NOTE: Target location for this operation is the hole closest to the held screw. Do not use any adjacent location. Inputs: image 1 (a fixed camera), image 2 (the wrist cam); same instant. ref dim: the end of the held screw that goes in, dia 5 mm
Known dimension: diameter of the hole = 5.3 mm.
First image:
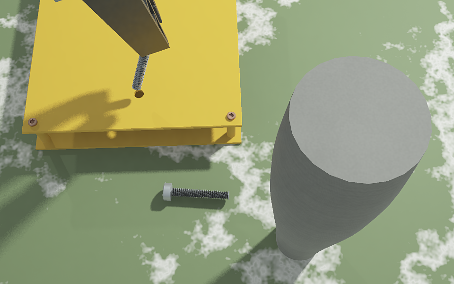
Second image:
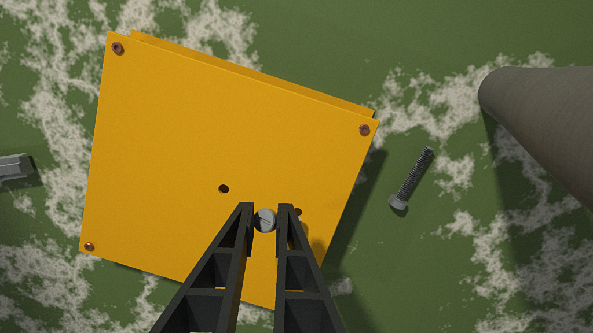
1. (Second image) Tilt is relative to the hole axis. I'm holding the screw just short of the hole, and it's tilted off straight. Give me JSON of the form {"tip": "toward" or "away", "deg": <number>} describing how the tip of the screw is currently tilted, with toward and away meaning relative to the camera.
{"tip": "away", "deg": 26}
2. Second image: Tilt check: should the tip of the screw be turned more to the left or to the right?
left
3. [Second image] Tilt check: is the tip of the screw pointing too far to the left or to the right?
right
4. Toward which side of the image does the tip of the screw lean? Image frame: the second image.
Right
